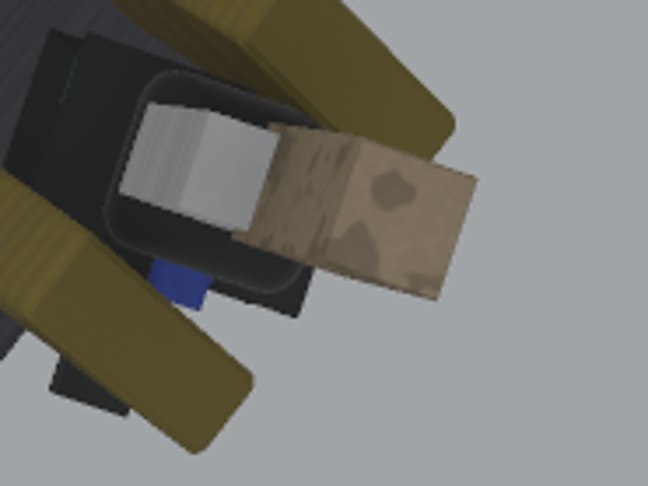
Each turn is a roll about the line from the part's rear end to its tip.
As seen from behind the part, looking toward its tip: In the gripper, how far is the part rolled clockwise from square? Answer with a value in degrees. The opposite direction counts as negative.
20
